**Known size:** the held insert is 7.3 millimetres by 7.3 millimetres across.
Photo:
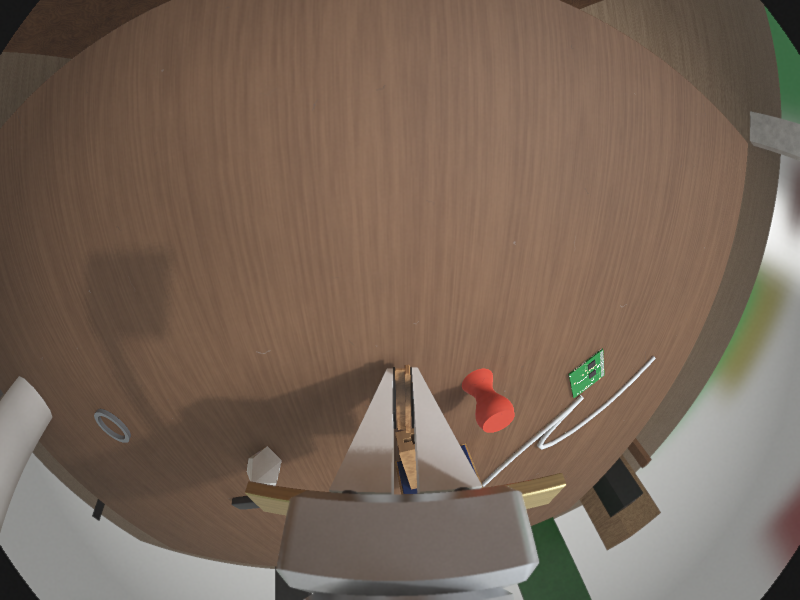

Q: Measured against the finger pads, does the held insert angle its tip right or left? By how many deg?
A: 0°

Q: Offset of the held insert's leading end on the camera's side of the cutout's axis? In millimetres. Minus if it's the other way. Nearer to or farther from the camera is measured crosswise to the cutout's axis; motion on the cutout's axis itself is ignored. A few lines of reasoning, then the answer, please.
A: Tip at [403, 428], cutout at [410, 439]
Gap along the axis ≈ 5.9 mm
Pushed straight in, it lands at [405, 433]
Its miss has a component of 6.6 px away from the camera
Scale that way ≈ 1.32 px/mm
Offset = 6.6 / 1.32 = 5.0 mm
Answer: -5.0

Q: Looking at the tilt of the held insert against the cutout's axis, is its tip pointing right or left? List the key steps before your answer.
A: Tip at [403, 428]
50 mm back along its center line: [402, 369]
If it were straight, that would be at [389, 371]
The difference has a component of 13.3 px right
At about 2.06 px/mm, that's 13.3 / 2.06 = 6.5 mm
Its back end leans asin(6.5 / 50) = 7° that way, so its tip points left
Answer: Left

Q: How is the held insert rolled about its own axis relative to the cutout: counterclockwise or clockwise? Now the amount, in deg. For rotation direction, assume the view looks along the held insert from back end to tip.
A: Clockwise, 9°

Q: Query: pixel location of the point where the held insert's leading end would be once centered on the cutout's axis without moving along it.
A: [408, 434]
